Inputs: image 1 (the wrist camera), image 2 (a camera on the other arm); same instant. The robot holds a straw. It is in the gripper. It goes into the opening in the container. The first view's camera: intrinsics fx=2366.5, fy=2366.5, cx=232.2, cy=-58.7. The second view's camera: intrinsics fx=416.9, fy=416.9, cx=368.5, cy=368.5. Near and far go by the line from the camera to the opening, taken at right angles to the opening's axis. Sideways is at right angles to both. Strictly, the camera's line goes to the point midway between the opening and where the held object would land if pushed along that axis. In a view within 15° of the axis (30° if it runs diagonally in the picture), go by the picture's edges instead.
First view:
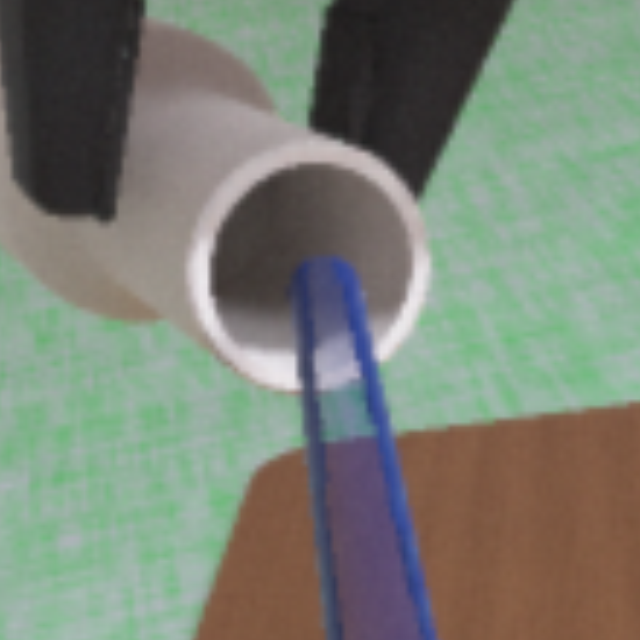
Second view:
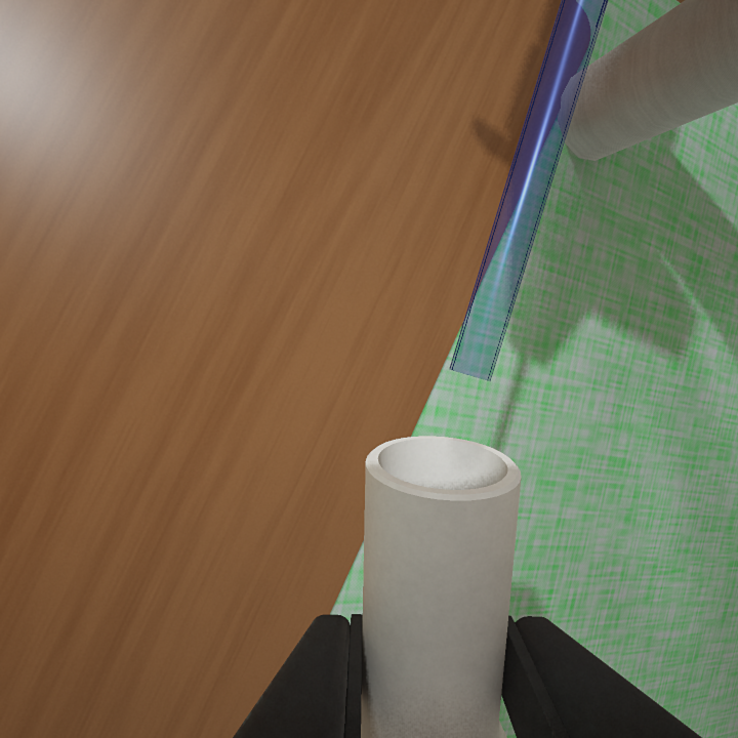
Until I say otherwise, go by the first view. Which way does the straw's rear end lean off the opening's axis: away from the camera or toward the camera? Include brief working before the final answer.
Tip at (325, 290)
30 mm back along its center line: (353, 464)
If it were straight, that would be at (520, 406)
The difference has a component of 106.5 px toward the camera
At about 18.62 px/mm, that's 106.5 / 18.62 = 5.7 mm
Its rear end leans asin(5.7 / 30) = 11° that way, so its tip points away from the camera
Answer: toward
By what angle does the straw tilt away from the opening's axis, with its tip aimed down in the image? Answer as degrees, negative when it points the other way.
-13
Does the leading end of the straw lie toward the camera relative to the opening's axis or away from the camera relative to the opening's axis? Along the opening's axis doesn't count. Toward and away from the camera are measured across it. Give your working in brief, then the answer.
The first view: tip at (325, 290), opening at (312, 269)
The second view: tip at (469, 375), opening at (441, 460)
Let g be the gap along the axis, d the offset away from the first view's camera, and s the offset downward in the first view
s ≈ 0.8 mm
In the first view it looks 1.3 mm out along the axis: 0.36 g + 0.93 d - 0.01 s = 1.3
In the second view it looks 9.1 mm out along the axis: 0.93 g + 0.08 d + 0.37 s = 9.1
Solving: g = 9.7 mm, d = -2.3 mm
Answer: toward
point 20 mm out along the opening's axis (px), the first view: (421, 332)
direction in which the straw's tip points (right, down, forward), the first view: [-0.01, -0.14, 0.99]
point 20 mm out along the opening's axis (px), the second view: (451, 276)
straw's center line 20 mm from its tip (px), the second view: (525, 192)
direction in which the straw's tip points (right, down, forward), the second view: [-0.28, 0.96, 0.05]
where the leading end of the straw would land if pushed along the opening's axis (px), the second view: (463, 461)
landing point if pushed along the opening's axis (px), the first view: (277, 262)
